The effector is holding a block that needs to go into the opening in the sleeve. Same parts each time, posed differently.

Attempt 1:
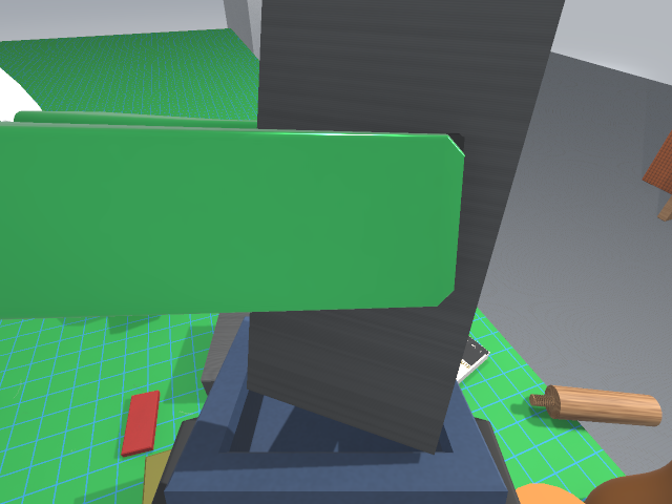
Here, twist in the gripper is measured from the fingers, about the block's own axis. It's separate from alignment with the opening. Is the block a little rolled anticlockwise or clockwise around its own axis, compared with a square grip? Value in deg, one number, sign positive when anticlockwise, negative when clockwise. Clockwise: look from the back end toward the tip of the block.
-3.3
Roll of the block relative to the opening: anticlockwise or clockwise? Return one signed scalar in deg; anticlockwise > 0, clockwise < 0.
-18.3
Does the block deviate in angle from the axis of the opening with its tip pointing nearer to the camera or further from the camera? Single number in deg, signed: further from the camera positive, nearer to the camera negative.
0.7

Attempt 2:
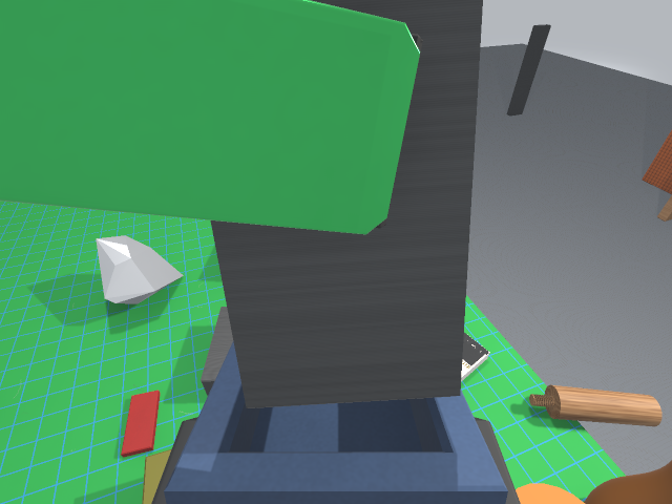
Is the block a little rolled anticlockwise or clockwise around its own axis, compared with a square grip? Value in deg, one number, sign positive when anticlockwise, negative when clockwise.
9.5
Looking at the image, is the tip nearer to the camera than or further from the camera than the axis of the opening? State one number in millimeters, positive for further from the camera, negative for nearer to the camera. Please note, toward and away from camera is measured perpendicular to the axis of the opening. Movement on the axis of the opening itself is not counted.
-1.4
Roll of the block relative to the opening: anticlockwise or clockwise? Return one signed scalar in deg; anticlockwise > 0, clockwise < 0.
0.3
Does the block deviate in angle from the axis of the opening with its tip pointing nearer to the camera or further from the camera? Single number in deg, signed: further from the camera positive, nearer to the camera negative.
0.2

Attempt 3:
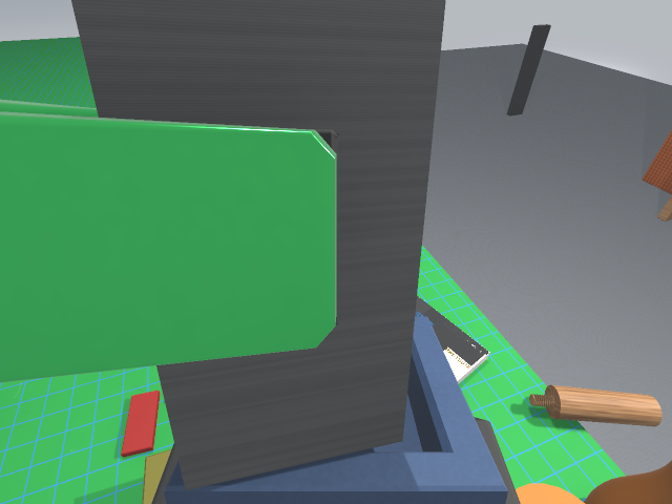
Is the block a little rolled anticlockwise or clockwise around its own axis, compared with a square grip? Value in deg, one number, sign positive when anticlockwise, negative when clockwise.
17.3
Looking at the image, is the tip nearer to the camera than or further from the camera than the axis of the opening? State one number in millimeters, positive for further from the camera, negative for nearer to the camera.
-4.6
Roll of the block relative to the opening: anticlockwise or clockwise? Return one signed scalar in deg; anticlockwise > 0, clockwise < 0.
14.3
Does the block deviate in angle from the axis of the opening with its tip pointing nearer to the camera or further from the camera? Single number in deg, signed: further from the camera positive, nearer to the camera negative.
2.9
